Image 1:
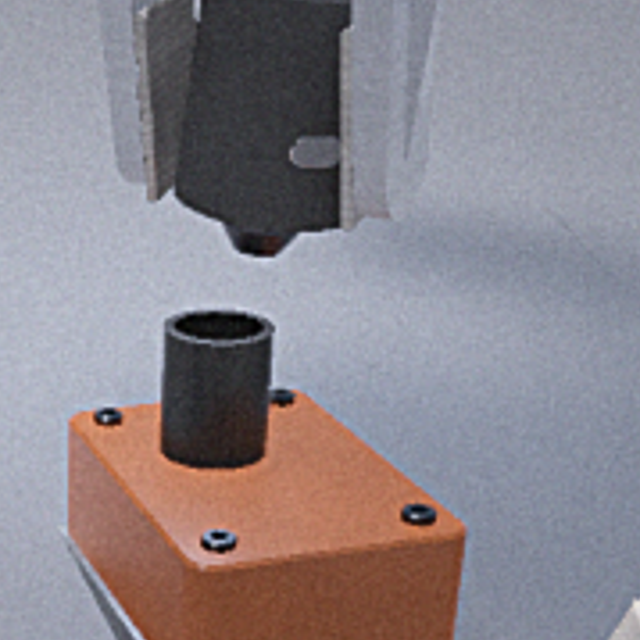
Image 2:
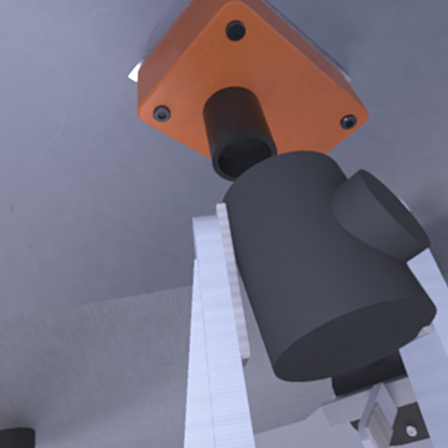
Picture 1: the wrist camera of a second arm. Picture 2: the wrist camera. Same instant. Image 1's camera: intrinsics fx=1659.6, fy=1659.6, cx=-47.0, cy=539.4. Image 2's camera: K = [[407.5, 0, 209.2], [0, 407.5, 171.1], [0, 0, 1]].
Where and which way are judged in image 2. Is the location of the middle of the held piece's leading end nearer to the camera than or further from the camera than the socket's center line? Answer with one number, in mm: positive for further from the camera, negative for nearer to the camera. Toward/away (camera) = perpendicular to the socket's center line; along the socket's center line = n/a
-3.3

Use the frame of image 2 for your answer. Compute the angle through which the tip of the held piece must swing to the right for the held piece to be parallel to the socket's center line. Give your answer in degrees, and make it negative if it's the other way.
6

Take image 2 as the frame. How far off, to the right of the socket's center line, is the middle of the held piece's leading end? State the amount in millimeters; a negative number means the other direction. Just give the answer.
4.0
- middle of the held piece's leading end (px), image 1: (256, 249)
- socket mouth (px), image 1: (218, 326)
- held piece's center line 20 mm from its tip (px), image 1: (281, 102)
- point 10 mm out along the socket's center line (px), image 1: (222, 255)
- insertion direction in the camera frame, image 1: [0.02, 0.90, 0.44]
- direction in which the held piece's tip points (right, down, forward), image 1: [-0.07, 0.87, 0.50]
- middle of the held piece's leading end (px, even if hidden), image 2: (269, 175)
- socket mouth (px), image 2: (244, 158)
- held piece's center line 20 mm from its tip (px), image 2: (310, 256)
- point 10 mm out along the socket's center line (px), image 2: (253, 190)
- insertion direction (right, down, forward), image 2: [-0.13, -0.69, 0.71]
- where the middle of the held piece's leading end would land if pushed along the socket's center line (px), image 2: (259, 143)
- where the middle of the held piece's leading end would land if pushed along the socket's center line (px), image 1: (252, 321)

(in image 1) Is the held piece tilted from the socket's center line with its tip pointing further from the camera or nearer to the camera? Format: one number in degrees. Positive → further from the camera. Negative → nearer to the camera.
3

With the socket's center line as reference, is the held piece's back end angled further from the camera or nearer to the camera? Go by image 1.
nearer
